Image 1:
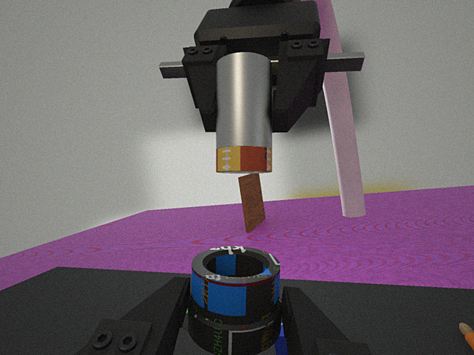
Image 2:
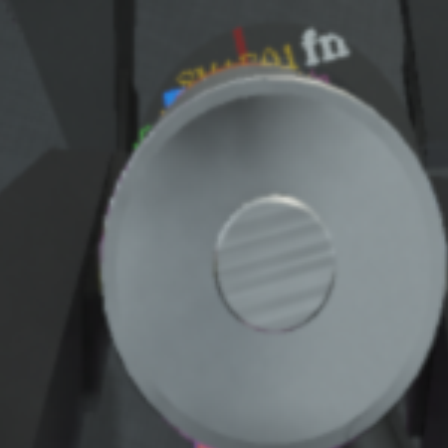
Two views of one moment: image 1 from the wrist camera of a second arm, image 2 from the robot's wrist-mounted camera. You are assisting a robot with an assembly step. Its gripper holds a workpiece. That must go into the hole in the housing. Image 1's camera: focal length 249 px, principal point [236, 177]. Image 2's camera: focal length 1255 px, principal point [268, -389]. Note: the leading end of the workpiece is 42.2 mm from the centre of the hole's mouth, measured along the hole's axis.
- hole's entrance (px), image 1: [236, 261]
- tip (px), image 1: [244, 172]
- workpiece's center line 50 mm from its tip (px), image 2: [274, 261]
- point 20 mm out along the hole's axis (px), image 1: [237, 220]
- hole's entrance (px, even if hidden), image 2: [276, 173]
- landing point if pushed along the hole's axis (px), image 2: [259, 180]

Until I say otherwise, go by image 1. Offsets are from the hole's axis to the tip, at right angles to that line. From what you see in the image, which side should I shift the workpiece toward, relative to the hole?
The left

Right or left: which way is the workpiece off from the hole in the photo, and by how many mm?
Right, 2.6 mm

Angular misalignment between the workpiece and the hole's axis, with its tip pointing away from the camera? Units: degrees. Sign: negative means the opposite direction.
-5

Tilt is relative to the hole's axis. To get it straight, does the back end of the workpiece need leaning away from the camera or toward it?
Toward the camera
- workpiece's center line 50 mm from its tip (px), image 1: [243, 65]
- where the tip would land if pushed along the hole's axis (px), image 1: [241, 261]
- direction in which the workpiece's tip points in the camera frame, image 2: [-0.04, 0.32, 0.95]

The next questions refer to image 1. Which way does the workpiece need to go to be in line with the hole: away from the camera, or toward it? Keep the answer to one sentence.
It needs to go toward the camera.
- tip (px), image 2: [255, 185]

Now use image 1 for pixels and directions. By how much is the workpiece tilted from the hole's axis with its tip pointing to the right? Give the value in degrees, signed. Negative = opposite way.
2

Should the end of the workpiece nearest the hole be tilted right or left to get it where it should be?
left
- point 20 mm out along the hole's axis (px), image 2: [277, 174]
